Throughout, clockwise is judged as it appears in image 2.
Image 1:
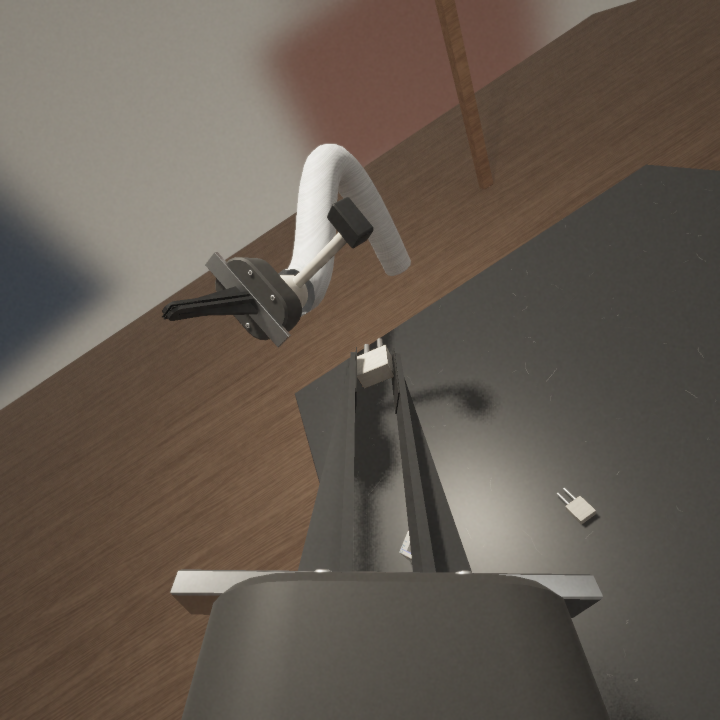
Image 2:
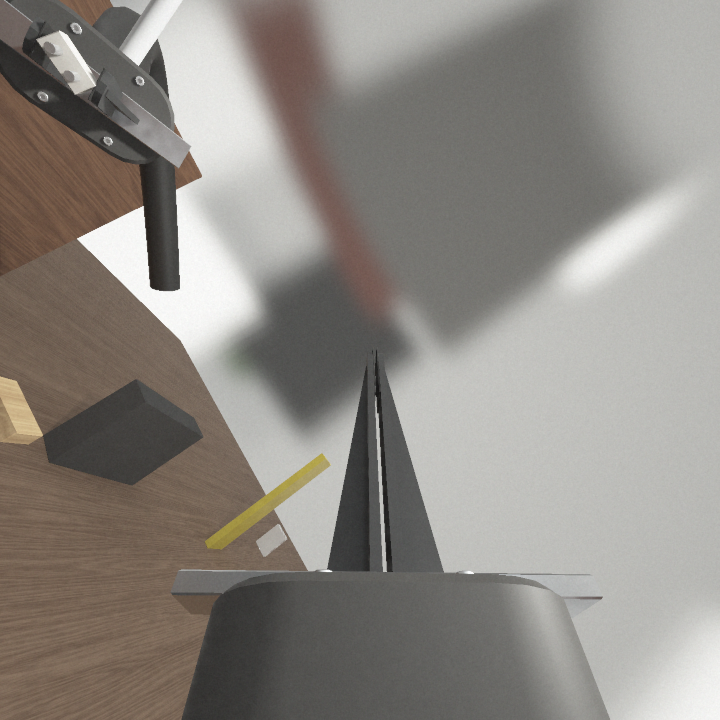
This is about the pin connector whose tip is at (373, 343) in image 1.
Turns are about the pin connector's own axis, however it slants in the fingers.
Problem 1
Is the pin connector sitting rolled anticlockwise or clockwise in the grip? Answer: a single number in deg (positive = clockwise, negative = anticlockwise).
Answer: 28
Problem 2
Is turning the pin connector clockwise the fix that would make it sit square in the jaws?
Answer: no
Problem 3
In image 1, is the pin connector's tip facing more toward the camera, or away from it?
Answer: away
